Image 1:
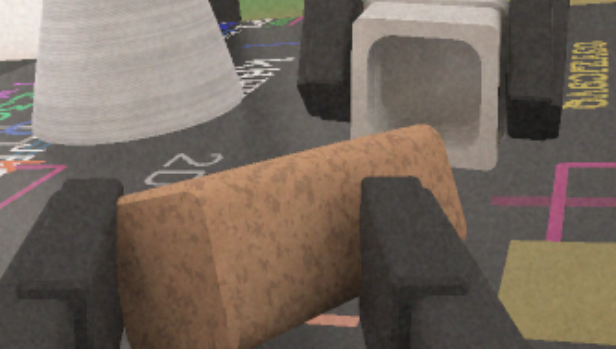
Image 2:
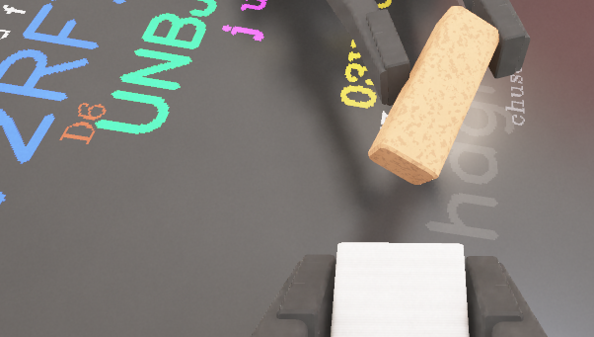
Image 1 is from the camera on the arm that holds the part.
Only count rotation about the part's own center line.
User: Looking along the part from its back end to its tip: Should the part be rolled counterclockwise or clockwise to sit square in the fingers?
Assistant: clockwise

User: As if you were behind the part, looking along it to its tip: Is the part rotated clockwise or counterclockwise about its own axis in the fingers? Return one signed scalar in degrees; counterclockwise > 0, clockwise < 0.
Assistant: 16
